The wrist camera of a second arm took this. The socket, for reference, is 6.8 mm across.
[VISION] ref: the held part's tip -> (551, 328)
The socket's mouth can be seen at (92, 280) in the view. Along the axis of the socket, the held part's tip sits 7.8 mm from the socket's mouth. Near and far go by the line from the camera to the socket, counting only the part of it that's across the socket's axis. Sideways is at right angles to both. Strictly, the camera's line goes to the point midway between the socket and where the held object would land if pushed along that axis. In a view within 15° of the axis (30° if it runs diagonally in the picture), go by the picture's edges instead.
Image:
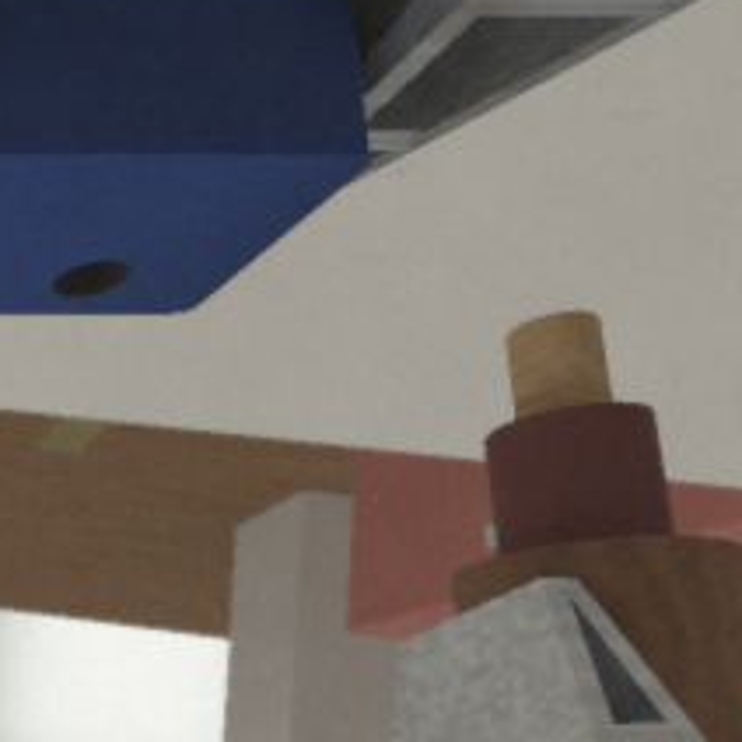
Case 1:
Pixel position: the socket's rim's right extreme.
(131, 269)
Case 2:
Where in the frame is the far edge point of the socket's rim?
(99, 293)
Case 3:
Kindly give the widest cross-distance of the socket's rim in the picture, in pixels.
80 px
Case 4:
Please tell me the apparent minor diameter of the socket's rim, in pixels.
31 px
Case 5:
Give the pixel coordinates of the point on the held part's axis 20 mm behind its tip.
(582, 543)
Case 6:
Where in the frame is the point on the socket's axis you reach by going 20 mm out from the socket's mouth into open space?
(107, 481)
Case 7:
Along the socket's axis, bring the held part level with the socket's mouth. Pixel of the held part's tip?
(538, 246)
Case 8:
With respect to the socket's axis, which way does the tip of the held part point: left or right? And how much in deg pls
right, 1 deg
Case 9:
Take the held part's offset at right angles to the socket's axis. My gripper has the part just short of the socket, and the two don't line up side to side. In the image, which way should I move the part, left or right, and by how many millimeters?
Left, 33.6 mm
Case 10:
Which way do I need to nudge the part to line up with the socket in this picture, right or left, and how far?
Left, 33.6 mm
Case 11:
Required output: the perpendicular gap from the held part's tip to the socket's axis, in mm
37.8 mm
